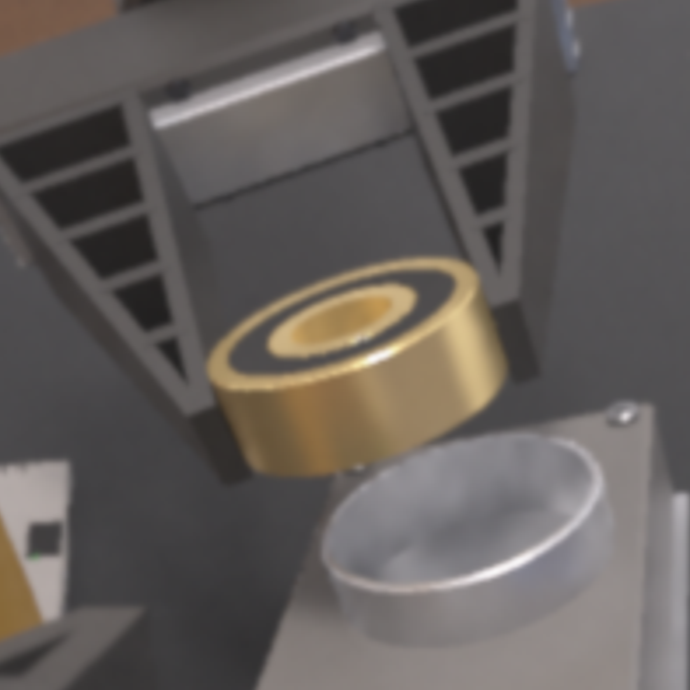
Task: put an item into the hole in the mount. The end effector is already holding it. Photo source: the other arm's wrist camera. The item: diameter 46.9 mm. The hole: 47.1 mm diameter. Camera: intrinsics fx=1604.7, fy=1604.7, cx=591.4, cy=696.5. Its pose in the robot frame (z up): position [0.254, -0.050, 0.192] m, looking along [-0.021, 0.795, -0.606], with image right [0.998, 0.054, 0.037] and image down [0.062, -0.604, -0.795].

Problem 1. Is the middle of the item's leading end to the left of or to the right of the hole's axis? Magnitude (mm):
left, 8.2 mm
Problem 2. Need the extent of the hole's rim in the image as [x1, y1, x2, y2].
[329, 437, 591, 583]
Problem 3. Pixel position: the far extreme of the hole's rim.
(439, 450)
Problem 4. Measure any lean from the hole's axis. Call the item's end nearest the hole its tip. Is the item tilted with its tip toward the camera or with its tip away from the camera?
It's tilted 2.9° with its tip toward the camera.
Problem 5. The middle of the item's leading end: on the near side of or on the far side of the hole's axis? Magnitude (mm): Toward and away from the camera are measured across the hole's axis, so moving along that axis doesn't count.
far side, 6.3 mm
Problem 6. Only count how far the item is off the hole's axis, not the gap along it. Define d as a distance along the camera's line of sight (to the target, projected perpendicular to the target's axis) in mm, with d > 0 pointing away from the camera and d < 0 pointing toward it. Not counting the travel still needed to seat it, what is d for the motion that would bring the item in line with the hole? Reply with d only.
-6.3
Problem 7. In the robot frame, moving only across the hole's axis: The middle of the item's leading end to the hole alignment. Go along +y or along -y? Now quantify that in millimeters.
-y, 3.6 mm
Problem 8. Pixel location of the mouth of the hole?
(459, 506)
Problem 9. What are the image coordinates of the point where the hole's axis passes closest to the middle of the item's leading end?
(426, 405)
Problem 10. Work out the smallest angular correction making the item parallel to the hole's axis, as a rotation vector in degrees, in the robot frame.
[2, 3, 1]
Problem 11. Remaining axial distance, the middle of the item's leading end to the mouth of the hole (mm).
19.7 mm
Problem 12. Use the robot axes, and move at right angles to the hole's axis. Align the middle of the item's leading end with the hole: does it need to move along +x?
yes
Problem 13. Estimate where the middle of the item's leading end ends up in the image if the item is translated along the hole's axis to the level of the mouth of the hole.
(409, 505)
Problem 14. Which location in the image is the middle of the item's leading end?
(374, 405)
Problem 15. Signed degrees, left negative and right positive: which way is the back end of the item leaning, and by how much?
-2.2°
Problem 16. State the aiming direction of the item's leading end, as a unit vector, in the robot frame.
[0.31, -0.04, -0.95]
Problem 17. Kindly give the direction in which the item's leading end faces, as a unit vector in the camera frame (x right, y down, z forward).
[0.28, 0.80, 0.54]
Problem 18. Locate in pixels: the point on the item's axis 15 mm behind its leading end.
(343, 323)
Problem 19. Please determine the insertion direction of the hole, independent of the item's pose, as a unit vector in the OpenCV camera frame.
[0.23, 0.78, 0.58]
